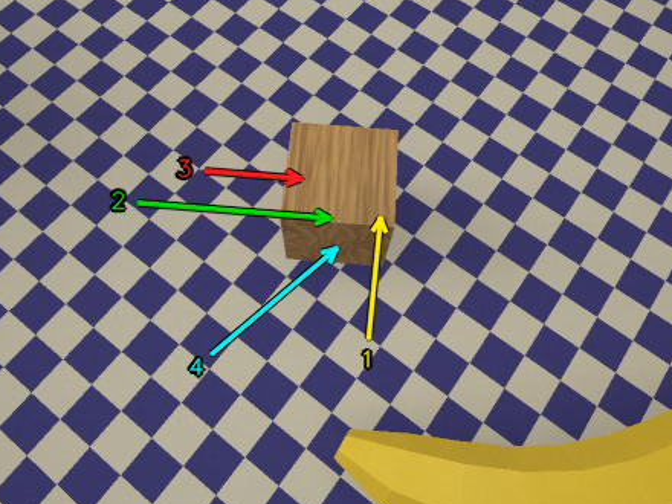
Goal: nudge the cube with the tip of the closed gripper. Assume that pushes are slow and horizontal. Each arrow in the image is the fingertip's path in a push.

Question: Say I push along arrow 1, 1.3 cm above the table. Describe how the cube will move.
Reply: It slides, and turns counterclockwise by about 35° (seen from above).
